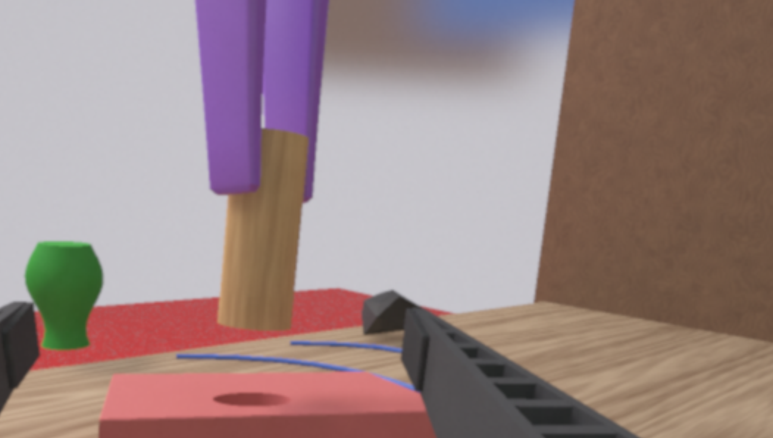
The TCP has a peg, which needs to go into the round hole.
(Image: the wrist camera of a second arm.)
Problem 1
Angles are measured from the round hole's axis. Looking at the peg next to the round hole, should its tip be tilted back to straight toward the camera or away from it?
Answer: Its tip should be tilted back toward the camera.
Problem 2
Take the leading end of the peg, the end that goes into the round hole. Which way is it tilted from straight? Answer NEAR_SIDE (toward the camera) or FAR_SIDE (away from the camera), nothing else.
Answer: FAR_SIDE
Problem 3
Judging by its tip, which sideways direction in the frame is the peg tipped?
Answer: Left
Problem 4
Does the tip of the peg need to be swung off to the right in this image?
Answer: Yes.
